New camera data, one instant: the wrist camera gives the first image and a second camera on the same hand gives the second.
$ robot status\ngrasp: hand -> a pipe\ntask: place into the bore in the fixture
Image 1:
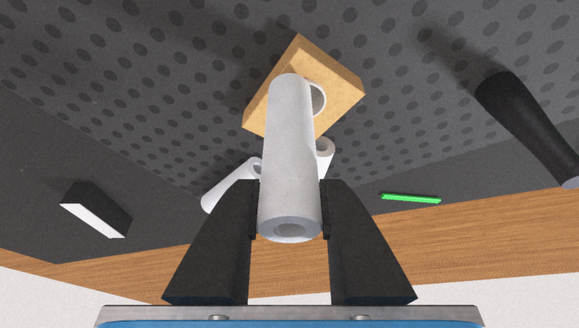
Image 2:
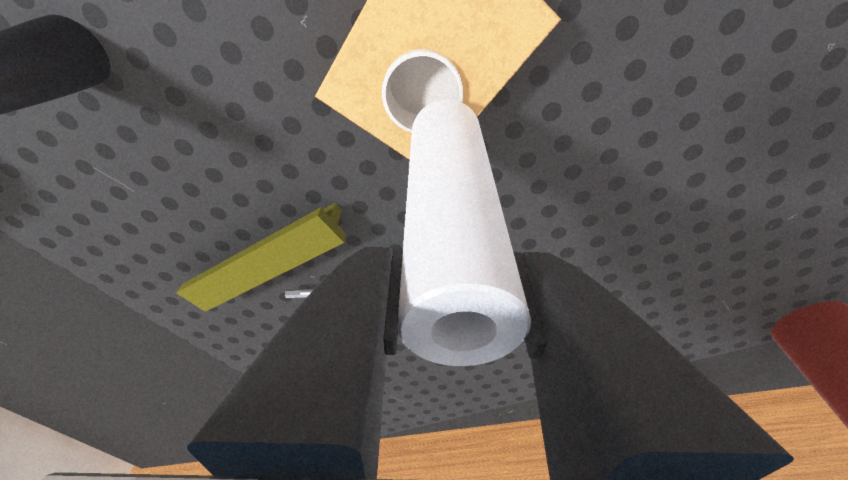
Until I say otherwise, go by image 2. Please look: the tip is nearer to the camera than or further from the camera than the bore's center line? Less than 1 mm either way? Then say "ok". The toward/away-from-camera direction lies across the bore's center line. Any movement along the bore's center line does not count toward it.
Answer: Further

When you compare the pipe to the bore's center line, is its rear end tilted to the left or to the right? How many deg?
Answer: 0°

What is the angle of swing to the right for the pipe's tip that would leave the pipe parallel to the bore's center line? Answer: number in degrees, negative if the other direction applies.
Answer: 0

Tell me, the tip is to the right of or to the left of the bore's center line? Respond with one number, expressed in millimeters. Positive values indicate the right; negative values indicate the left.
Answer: 8.1

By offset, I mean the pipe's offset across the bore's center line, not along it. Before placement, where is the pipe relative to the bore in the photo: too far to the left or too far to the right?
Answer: It's too far to the right.
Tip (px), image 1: [289, 92]
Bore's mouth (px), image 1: [303, 102]
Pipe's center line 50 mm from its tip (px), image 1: [289, 154]
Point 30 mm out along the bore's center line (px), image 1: [305, 134]
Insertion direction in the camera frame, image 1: [0.00, -0.77, 0.63]
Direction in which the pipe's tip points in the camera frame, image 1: [0.00, -0.77, 0.63]
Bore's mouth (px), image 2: [422, 96]
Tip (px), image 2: [445, 133]
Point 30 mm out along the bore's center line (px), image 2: [421, 130]
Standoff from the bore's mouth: 5.6 mm
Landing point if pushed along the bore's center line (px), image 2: [445, 127]
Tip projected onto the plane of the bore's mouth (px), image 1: [289, 86]

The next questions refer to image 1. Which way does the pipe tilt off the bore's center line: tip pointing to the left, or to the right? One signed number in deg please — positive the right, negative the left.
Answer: 0
